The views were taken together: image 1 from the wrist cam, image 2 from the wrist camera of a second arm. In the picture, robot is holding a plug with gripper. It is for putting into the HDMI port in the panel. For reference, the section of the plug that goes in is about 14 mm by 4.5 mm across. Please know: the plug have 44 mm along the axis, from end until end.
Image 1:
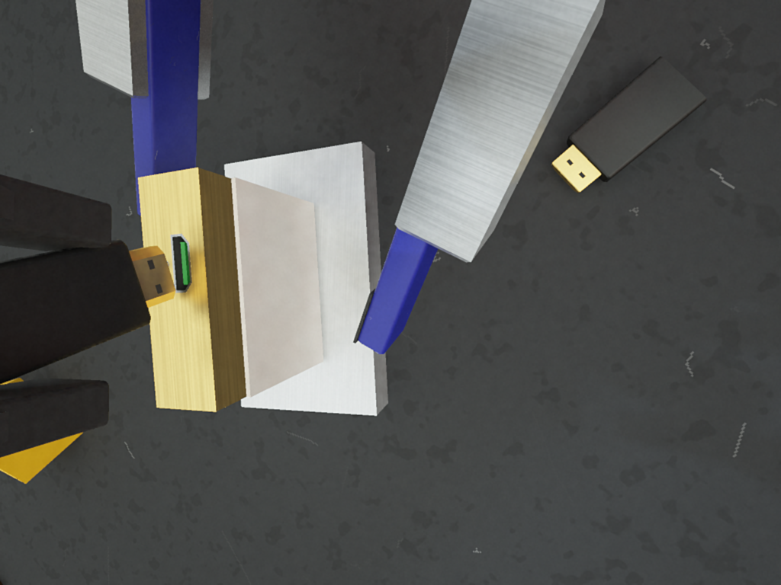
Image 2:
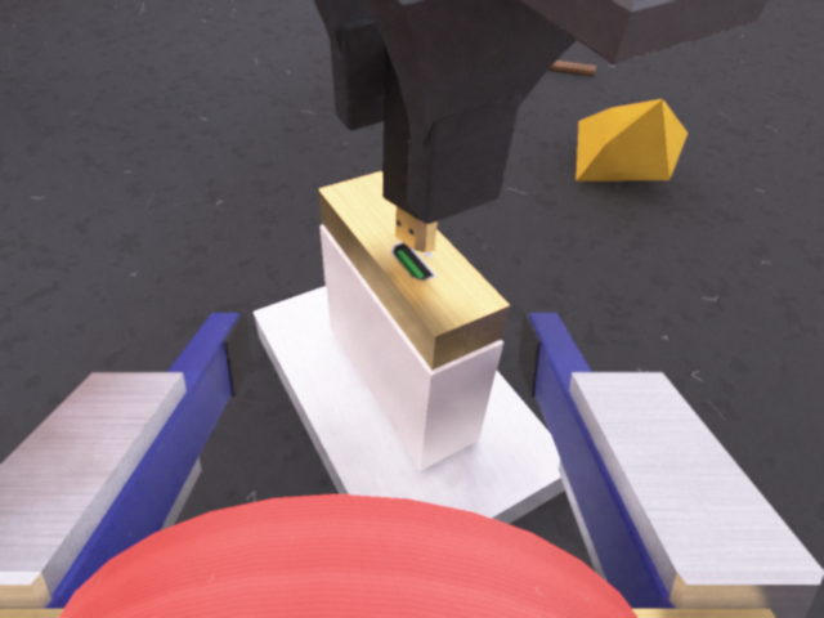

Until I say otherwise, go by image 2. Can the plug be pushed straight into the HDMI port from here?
Not yet. Tilt the plug's rear end 17.4° nearer to the camera, pivoting on its leading end. Move the plug 2.7 mm nearer to the camera. Then push it straight in.
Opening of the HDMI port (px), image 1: (181, 263)
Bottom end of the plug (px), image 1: (165, 272)
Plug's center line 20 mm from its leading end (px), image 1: (78, 297)
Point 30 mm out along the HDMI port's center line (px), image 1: (52, 261)
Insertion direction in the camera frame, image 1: [0.30, -0.06, 0.95]
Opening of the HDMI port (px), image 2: (410, 261)
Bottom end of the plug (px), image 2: (412, 242)
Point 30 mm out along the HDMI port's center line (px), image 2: (416, 154)
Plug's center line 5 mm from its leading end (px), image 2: (413, 223)
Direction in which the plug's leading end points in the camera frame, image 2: [-0.04, 0.88, 0.48]
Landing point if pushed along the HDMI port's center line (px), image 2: (411, 254)
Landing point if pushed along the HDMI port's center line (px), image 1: (177, 272)
